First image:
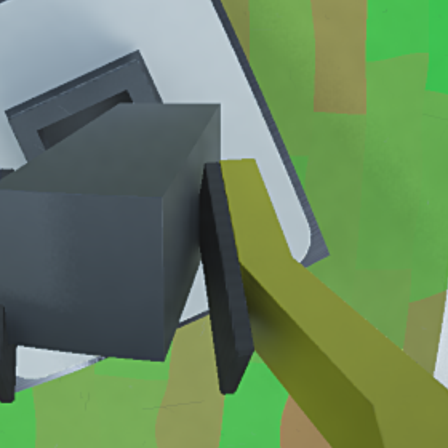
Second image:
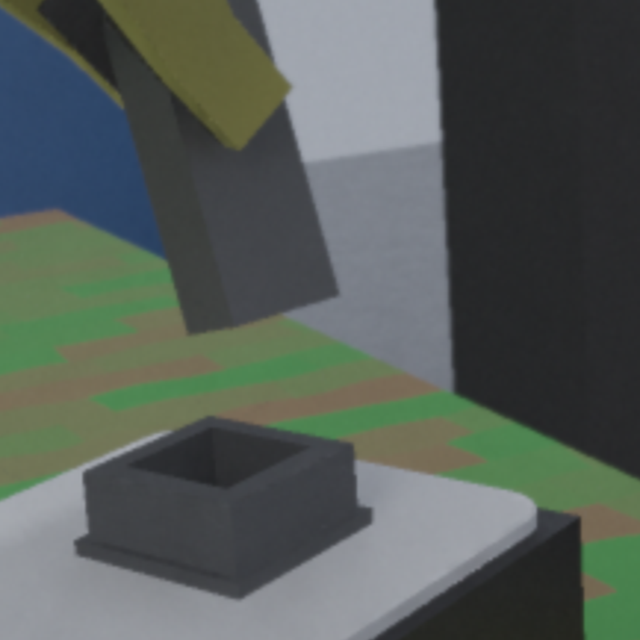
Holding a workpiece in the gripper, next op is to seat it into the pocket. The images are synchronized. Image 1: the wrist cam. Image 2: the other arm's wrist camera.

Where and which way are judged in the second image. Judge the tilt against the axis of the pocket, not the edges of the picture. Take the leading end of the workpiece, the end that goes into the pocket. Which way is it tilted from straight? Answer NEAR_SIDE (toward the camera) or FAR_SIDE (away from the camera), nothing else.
NEAR_SIDE
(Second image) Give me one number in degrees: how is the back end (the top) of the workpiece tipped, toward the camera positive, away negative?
-13°
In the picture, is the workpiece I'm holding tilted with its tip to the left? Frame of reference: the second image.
No
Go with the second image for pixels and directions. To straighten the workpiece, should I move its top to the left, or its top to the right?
Top to the right
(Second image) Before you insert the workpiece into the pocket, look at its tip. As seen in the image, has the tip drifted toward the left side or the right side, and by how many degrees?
The right side, 11 degrees
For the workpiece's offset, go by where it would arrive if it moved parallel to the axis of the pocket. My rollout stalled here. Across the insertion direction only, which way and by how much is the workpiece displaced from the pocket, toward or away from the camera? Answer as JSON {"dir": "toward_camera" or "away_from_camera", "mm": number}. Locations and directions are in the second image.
{"dir": "toward_camera", "mm": 10.9}
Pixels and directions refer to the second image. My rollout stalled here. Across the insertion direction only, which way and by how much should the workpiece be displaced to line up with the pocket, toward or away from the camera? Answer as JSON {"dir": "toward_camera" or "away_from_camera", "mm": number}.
{"dir": "away_from_camera", "mm": 10.9}
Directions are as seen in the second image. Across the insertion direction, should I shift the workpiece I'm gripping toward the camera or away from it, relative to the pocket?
I should shift it away from the camera.
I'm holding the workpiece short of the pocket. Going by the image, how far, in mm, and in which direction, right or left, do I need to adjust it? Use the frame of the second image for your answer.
10.2 mm, left
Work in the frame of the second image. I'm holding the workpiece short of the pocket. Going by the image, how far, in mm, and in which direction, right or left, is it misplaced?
10.2 mm, right
